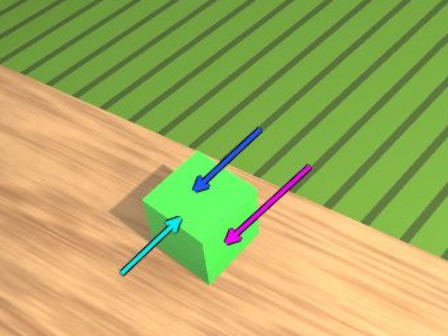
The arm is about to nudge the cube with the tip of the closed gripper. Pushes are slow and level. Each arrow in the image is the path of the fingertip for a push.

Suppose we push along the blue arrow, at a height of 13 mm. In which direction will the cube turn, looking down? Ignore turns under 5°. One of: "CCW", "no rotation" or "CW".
CCW
